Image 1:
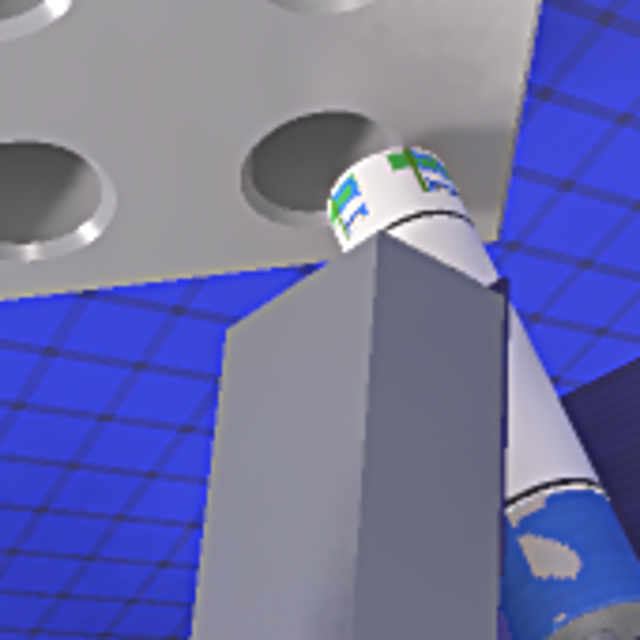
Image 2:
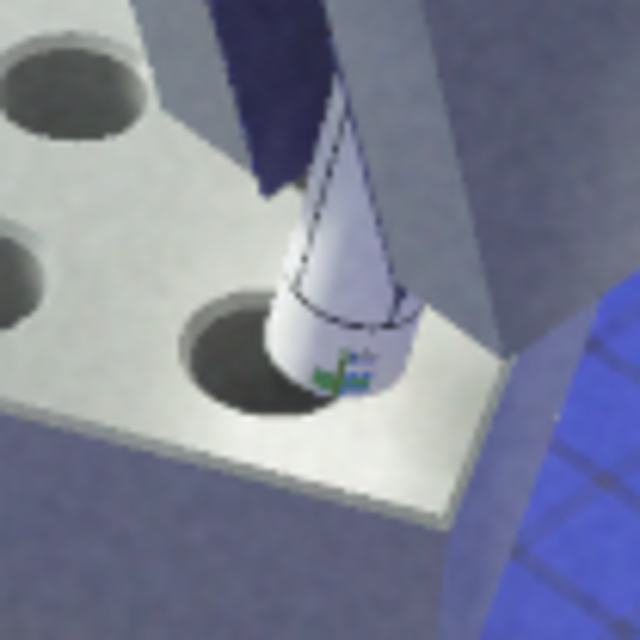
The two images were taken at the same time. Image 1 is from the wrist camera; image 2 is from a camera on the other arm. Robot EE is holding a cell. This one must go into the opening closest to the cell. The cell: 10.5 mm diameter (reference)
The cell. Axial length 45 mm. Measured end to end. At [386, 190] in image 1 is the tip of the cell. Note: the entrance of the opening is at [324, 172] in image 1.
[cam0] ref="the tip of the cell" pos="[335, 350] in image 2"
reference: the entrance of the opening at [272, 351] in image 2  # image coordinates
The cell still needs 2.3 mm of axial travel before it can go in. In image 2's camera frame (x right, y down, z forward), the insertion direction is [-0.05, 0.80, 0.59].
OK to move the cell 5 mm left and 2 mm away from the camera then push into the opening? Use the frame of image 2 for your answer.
Not yet. Tilt the cell's tail end 7 degrees left, pivoting on its tip. Then make that move, and slide it straight in.
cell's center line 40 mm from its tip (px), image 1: [571, 592]
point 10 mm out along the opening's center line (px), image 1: [347, 264]
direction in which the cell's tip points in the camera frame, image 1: [-0.36, -0.80, 0.48]
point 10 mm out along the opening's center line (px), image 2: [282, 251]
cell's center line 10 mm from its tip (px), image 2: [364, 252]
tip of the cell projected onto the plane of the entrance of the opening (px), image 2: [333, 372]
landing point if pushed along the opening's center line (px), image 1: [380, 170]
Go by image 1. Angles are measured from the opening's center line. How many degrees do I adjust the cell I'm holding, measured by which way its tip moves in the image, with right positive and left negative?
8°
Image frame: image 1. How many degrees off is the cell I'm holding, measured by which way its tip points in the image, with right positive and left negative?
-8°
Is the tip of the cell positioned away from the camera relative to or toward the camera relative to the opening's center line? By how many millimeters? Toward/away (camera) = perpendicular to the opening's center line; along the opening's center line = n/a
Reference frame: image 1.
away, 2 mm
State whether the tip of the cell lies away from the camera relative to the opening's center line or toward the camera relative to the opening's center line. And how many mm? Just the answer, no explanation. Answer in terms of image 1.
away, 2 mm
